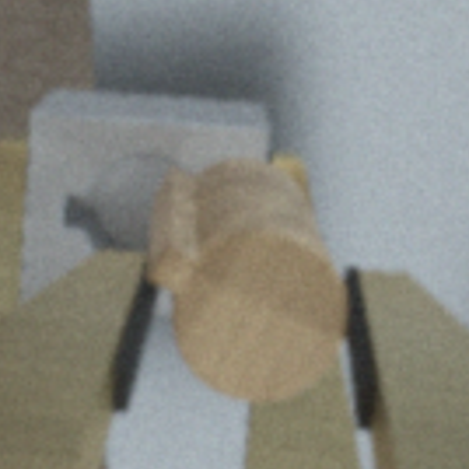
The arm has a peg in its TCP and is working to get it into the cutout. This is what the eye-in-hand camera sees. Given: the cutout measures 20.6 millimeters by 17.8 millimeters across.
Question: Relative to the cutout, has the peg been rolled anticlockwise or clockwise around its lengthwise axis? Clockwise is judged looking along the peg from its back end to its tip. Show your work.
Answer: Across its tip, its midline runs from (175, 187) to (306, 260)
Matched to the cutout, that would run from (165, 219) to (316, 228)
So it's rolled about 26° clockwise
=> Clockwise

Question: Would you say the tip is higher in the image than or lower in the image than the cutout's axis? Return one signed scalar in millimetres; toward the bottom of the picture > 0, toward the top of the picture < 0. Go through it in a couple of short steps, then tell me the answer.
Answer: Tip at (241, 224), cutout at (144, 218)
Gap along the axis ≈ 19.9 mm
Pushed straight in, it lands at (237, 190)
Its miss has a component of 27.1 px toward the top of the picture
Scale that way ≈ 6.84 px/mm
Offset = 27.1 / 6.84 = 4.0 mm
=> -4.0

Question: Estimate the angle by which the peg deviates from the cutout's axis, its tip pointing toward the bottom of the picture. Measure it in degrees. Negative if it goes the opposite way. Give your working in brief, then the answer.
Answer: Tip at (241, 224)
30 mm back along its center line: (256, 296)
If it were straight, that would be at (250, 296)
The difference has a component of 0.1 px toward the top of the picture
At about 9.48 px/mm, that's 0.1 / 9.48 = 0.0 mm
Its back end leans asin(0.0 / 30) = 0° that way
=> 0
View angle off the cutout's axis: 14°
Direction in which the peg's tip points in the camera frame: [-0.07, -0.07, 1.00]
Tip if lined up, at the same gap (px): (137, 256)
